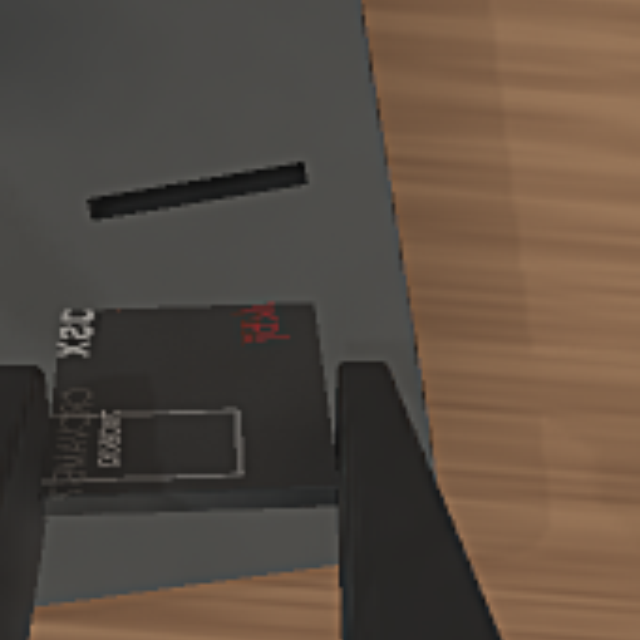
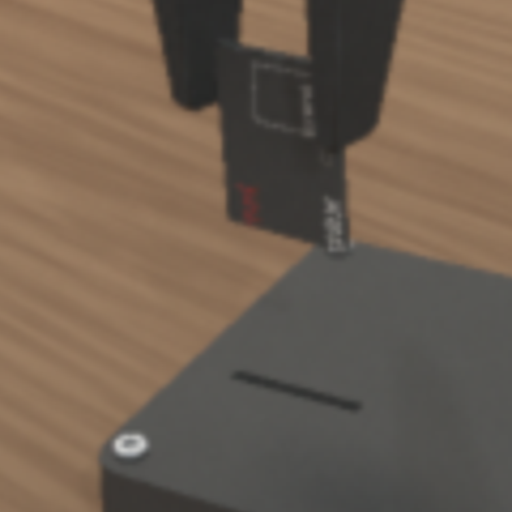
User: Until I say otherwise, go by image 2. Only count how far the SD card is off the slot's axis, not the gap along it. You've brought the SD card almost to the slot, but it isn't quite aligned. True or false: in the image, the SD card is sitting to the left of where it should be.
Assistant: True
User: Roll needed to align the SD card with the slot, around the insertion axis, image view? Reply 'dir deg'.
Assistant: ccw 10
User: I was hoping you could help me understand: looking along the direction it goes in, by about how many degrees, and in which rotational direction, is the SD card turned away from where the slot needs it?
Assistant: 10° clockwise
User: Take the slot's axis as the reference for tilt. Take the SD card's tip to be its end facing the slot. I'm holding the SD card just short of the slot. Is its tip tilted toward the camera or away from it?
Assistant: Toward the camera.
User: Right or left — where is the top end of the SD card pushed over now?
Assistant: It is pushed over to the left.
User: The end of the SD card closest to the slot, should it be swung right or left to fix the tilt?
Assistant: It should be swung left.
